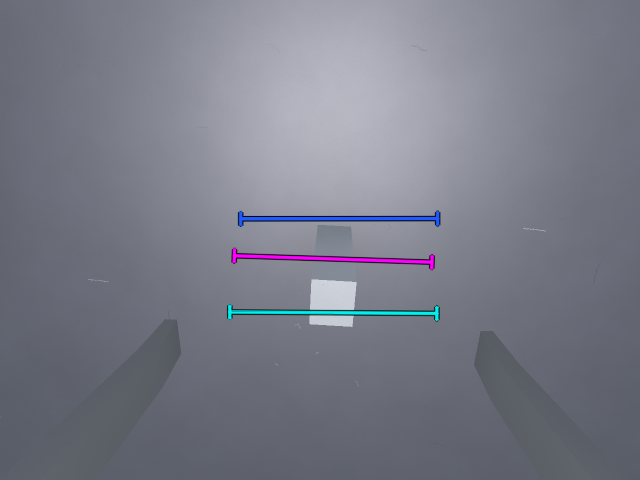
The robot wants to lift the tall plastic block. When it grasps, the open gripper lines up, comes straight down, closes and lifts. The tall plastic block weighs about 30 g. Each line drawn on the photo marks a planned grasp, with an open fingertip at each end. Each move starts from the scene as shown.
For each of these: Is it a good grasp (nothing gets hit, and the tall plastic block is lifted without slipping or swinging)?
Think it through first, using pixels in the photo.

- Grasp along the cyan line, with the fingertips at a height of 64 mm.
Open fingertips: [229, 312] and [436, 313]
Way in: clear.
The fingers overlap it by 7 mm from their tips.
Width at the pads: 20 mm
Once gripped, the pads press on it head-on.
Weight: about 30 g
Center of mass: [332, 269], 8 mm horizontally from the middle of where it's gripped
The pads can hold that.
Answer: Yes.

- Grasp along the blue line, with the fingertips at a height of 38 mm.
Open fingertips: [240, 218] and [437, 218]
Way in: clear.
Between the pads: nothing. They close 10 mm to the side of it.
Answer: No.
